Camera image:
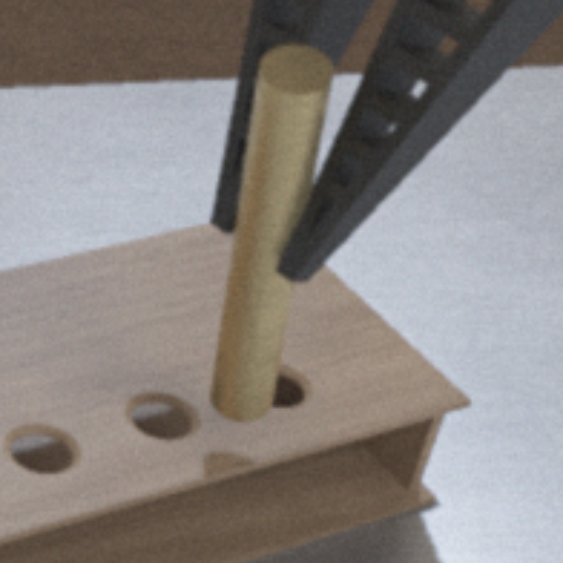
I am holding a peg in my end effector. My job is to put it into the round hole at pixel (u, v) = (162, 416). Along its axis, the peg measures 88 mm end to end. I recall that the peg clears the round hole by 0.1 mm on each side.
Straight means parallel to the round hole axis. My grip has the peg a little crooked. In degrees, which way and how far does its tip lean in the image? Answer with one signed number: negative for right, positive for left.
-3.9°

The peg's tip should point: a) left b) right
a

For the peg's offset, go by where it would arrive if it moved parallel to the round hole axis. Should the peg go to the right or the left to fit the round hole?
It should go to the left.

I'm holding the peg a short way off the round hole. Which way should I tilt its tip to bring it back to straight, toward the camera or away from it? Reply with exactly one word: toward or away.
toward

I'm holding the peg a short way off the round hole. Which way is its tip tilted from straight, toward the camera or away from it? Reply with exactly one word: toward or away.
away
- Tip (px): x=240, y=398
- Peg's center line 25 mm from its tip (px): x=254, y=315
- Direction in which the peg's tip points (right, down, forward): [0.04, 0.66, 0.75]
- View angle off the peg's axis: 39.1°
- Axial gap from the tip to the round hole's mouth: 8.3 mm
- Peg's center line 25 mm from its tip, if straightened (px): x=268, y=298
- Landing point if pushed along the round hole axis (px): x=232, y=429
